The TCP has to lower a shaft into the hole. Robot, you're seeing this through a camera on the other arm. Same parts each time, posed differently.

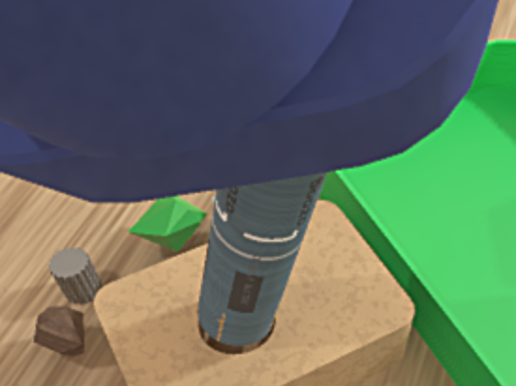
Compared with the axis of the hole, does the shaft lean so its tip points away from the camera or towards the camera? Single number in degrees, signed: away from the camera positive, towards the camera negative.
+4
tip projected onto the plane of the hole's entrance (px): (237, 320)

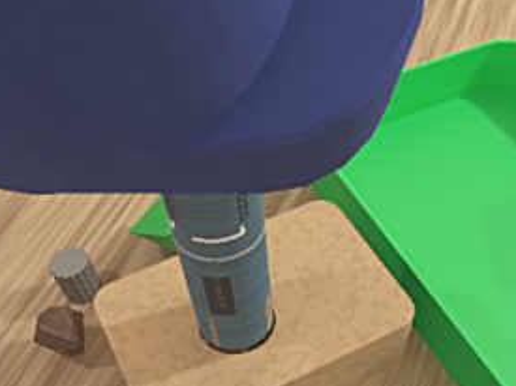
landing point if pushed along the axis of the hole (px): (236, 320)

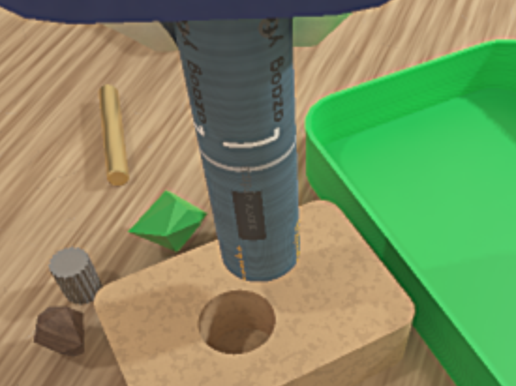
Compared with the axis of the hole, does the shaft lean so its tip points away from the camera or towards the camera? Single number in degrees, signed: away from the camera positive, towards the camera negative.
0
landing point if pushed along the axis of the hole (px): (265, 289)

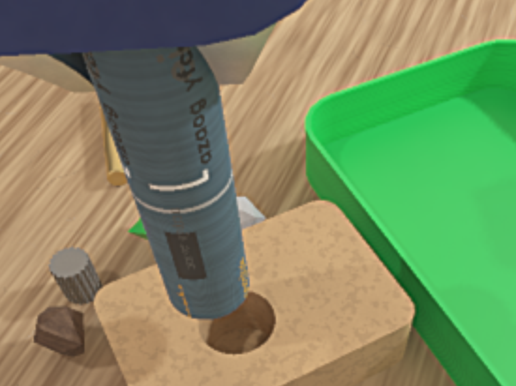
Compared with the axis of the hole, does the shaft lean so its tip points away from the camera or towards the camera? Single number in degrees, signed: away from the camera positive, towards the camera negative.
0
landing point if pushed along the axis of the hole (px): (217, 321)

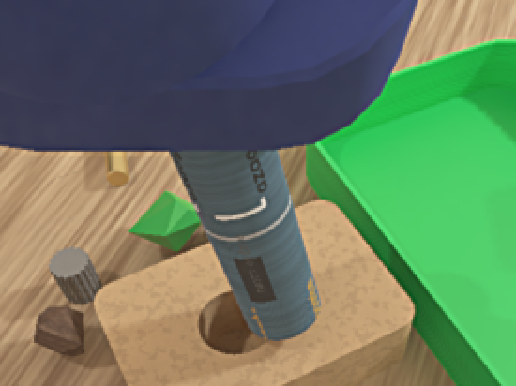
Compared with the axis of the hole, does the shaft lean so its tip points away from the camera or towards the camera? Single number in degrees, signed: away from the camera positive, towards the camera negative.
-6
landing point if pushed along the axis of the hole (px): (283, 319)

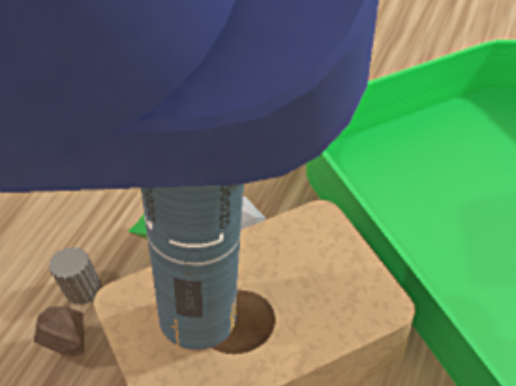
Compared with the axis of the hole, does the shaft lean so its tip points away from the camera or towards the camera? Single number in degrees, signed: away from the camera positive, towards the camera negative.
+3
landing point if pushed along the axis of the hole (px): (198, 320)

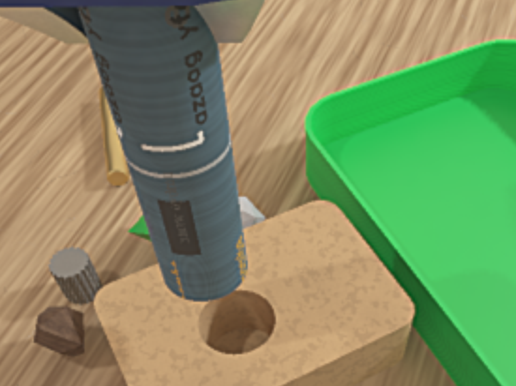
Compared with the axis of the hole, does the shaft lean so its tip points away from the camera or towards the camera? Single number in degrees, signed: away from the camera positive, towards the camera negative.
-3
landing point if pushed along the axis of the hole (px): (218, 320)

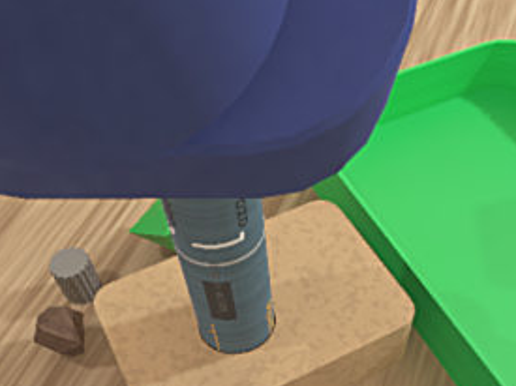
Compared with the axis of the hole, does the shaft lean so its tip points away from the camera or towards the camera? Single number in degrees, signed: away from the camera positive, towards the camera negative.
0
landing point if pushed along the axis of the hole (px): (236, 321)
